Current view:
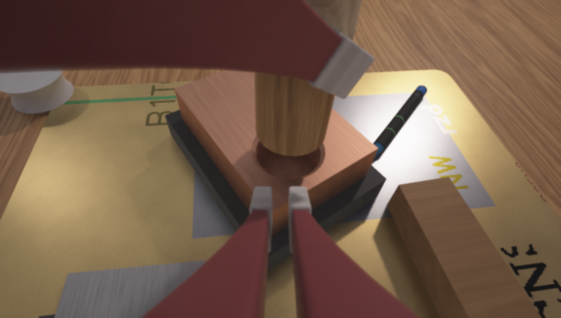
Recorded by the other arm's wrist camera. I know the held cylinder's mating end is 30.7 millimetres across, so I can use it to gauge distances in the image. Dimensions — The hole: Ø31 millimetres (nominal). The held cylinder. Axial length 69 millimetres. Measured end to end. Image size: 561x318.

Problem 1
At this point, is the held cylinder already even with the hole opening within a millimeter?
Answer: no
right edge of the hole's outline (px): (321, 152)
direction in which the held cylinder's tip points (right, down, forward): [-0.05, 0.63, 0.78]
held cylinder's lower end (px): (290, 128)
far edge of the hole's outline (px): (290, 126)
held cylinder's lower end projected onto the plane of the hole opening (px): (288, 149)
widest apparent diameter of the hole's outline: 66 px
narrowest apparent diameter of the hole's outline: 50 px
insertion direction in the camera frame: [-0.05, 0.63, 0.78]
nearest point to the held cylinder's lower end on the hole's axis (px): (290, 128)
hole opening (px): (288, 149)
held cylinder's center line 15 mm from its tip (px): (293, 102)
